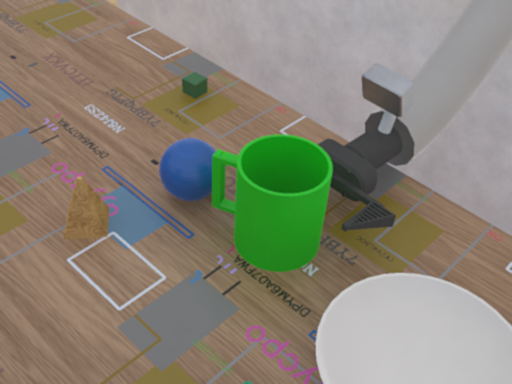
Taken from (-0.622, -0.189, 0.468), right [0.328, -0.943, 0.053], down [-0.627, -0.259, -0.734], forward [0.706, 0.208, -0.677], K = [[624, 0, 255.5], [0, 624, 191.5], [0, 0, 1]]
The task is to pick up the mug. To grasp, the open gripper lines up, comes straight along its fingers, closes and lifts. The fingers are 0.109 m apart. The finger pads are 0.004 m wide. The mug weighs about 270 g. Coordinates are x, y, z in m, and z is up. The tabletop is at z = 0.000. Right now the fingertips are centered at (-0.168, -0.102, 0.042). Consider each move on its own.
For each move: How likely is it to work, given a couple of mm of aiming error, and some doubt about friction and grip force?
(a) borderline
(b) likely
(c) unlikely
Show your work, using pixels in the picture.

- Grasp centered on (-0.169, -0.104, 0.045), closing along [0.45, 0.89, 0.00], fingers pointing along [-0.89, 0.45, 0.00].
Open fingertips: (263, 169) and (342, 225)
Their height above the table: 0.045 m
Way in: clear.
The fingers overlap it by 0.016 m from their tips.
They meet a corner or a slope.
That's too steep for friction to hold.
Answer: c

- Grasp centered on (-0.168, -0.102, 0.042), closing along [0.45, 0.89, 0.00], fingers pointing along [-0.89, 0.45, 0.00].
Open fingertips: (262, 169) and (341, 226)
Their height above the table: 0.042 m
Way in: clear.
The fingers overlap it by 0.016 m from their tips.
They meet a corner or a slope.
That's too steep for friction to hold.
Answer: c
